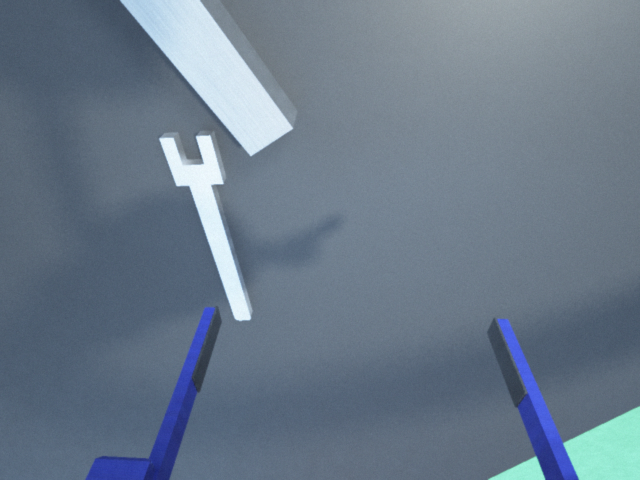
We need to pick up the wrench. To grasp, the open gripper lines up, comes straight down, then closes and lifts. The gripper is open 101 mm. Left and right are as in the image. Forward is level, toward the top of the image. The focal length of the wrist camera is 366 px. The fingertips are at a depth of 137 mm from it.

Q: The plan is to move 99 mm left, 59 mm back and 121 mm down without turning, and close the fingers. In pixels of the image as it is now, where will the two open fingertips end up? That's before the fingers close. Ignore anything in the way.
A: [143, 233] and [278, 238]

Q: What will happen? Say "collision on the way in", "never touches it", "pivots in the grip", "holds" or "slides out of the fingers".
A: holds
